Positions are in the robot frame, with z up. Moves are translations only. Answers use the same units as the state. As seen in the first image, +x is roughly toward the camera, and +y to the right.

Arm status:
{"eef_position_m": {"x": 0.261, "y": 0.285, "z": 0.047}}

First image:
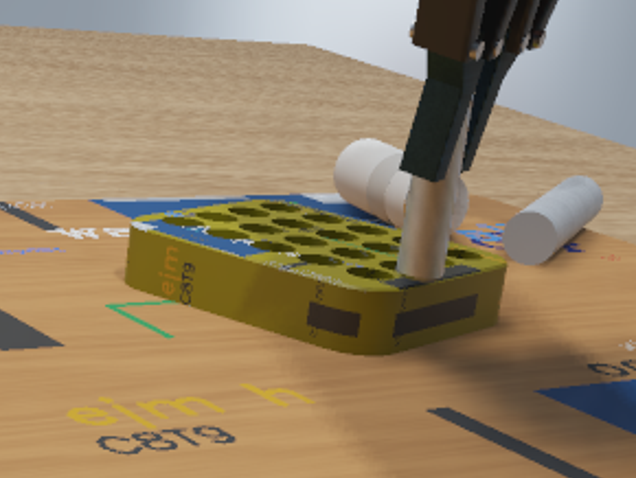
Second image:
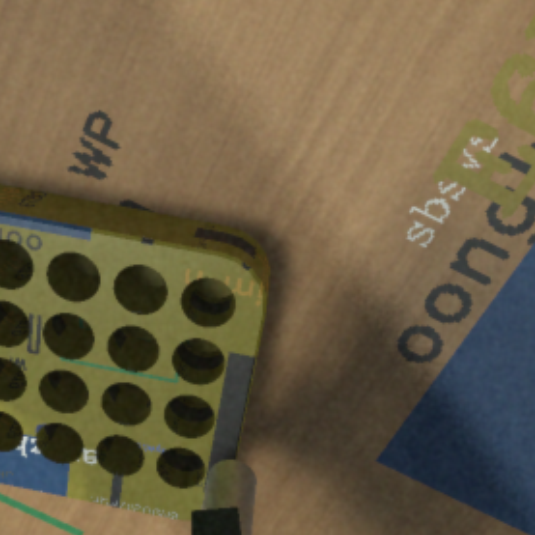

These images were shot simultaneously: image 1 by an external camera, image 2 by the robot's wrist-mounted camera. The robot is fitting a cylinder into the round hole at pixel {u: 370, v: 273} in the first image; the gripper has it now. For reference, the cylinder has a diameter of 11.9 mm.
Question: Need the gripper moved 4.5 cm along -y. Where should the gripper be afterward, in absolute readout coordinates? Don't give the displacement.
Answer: {"x": 0.261, "y": 0.240, "z": 0.047}
